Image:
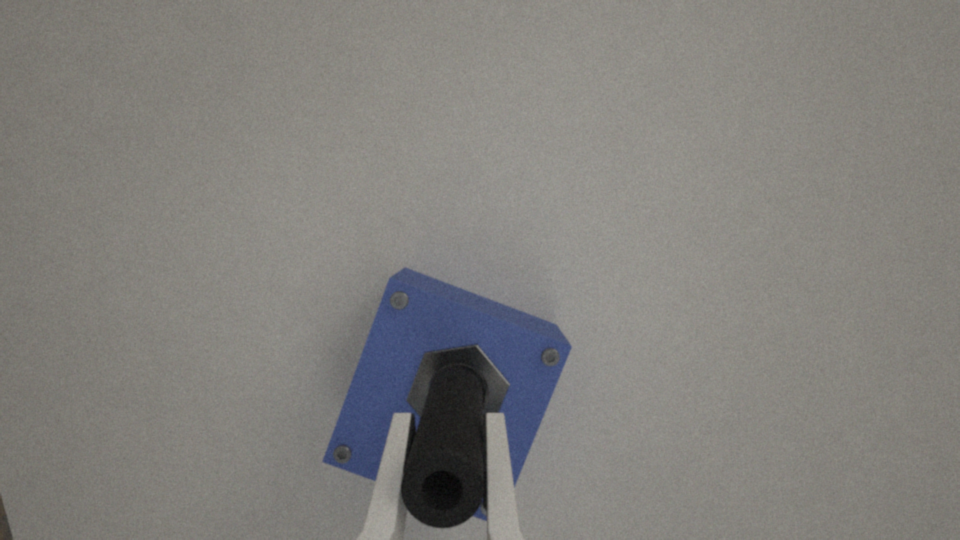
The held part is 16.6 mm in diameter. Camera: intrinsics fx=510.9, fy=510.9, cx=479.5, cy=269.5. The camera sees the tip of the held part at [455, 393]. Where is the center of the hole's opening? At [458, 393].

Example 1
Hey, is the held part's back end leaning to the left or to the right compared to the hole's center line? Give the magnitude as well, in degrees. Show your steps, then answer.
Tip at [455, 393]
50 mm back along its center line: [444, 475]
If it were straight, that would be at [444, 475]
The difference has a component of 0.0 px to the right
At about 4.72 px/mm, that's 0.0 / 4.72 = 0.0 mm
Its back end leans asin(0.0 / 50) = 0° that way
Answer: 0°

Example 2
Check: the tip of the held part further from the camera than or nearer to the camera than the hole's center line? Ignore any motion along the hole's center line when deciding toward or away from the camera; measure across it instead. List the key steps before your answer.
Tip at [455, 393], hole at [458, 393]
Gap along the axis ≈ 5.6 mm
Pushed straight in, it lands at [456, 387]
Its miss has a component of 5.8 px nearer to the camera
Scale that way ≈ 3.03 px/mm
Offset = 5.8 / 3.03 = 1.9 mm
Answer: nearer

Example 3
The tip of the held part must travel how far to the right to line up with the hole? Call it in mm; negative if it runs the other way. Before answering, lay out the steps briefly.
Tip at [455, 393], hole at [458, 393]
Gap along the axis ≈ 5.6 mm
Pushed straight in, it lands at [456, 387]
Its miss has a component of 2.4 px to the left
Scale that way ≈ 3.12 px/mm
Offset = 2.4 / 3.12 = 0.8 mm
Answer: 0.8
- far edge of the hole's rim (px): [454, 420]
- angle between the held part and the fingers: 27°
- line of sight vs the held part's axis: 20°
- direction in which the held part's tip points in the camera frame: [0.00, -0.11, 0.99]
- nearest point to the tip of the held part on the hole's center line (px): [457, 399]
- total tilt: 0°
